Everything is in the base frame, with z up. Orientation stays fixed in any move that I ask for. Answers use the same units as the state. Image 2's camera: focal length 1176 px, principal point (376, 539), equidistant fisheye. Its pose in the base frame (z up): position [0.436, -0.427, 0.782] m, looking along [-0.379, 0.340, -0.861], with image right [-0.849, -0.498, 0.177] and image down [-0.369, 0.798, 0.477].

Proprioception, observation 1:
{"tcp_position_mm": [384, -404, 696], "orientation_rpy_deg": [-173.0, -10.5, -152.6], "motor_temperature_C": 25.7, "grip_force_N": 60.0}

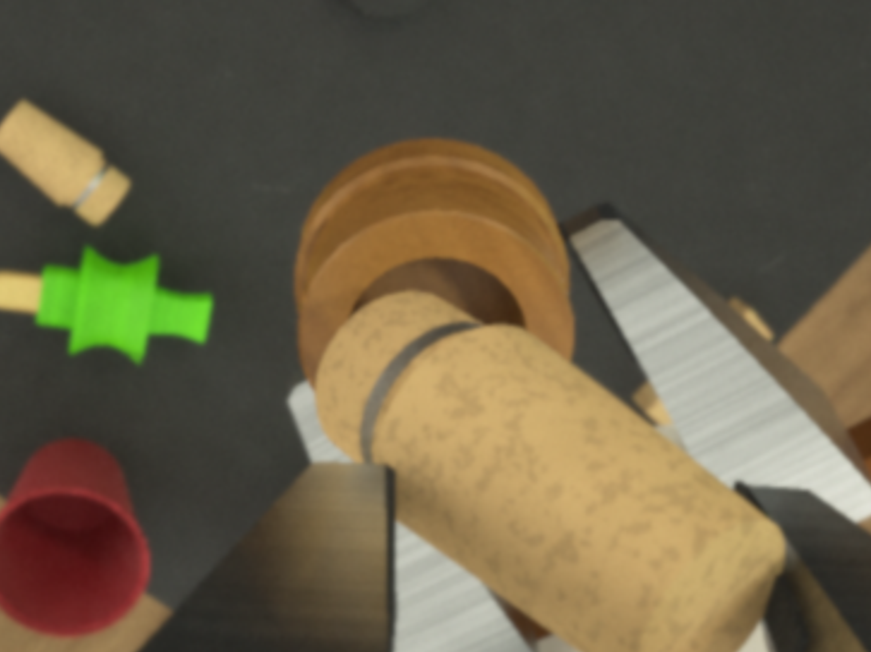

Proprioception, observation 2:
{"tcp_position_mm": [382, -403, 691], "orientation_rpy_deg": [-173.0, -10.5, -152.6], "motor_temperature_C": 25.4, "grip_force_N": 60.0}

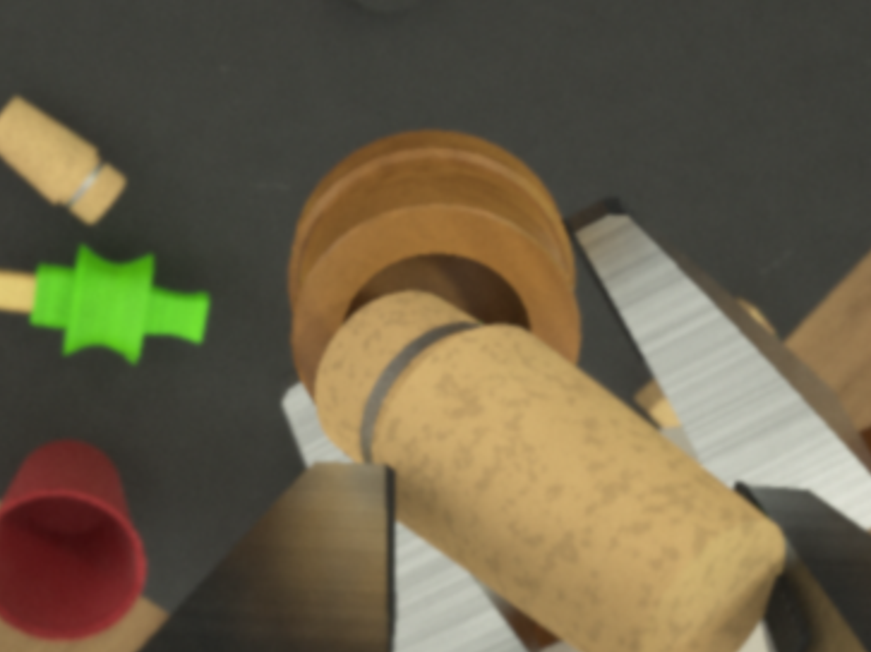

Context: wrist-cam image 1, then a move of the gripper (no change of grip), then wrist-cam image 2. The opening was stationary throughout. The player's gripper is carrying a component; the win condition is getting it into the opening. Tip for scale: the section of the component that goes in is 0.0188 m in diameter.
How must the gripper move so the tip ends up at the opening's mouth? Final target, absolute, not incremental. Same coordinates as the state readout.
[378, -407, 687]

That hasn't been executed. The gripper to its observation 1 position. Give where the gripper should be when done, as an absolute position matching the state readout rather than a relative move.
[384, -404, 696]
